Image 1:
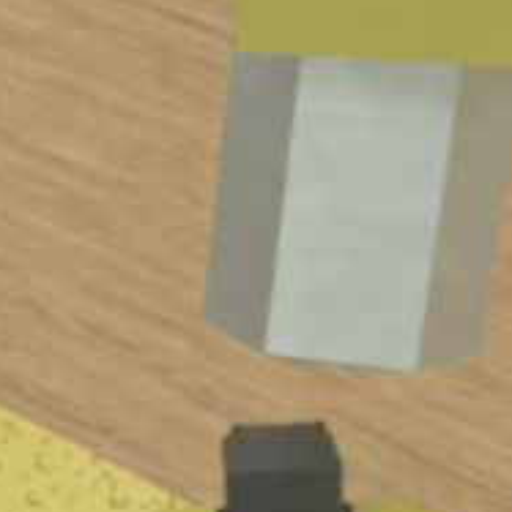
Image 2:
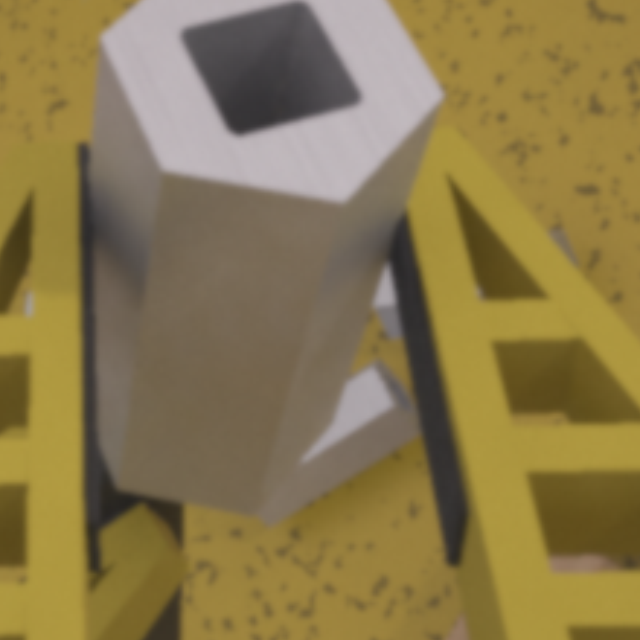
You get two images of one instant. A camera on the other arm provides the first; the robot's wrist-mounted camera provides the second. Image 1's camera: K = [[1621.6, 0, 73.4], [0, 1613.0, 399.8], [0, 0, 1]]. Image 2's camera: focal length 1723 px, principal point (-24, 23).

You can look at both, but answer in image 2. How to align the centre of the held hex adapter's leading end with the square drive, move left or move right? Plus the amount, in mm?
left, 7.2 mm

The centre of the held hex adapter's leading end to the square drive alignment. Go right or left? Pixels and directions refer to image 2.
left
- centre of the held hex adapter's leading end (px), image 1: (339, 338)
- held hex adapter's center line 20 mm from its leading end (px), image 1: (371, 101)

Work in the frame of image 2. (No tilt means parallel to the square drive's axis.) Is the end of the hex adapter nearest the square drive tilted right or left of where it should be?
left

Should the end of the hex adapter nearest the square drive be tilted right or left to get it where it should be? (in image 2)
right

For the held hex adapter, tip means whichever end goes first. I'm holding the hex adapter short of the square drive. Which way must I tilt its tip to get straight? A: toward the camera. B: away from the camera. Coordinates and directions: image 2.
A

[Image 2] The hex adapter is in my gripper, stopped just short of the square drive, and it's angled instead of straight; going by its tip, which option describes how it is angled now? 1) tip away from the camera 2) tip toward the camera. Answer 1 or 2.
1
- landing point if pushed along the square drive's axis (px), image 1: (340, 413)
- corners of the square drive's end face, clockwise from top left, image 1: (231, 422), (323, 418), (332, 446), (235, 450)
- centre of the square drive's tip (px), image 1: (280, 434)
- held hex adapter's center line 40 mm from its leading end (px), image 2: (255, 135)
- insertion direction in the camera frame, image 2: [0.07, 0.73, 0.68]
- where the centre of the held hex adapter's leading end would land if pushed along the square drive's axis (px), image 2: (198, 441)

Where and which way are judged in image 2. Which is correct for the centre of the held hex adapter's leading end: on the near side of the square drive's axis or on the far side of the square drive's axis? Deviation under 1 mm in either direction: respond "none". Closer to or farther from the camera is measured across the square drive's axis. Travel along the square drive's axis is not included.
near side
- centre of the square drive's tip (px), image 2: (121, 417)

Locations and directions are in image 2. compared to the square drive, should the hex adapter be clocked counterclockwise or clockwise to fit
counterclockwise
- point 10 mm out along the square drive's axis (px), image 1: (278, 317)
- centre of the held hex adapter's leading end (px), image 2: (200, 399)
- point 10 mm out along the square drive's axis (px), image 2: (119, 353)
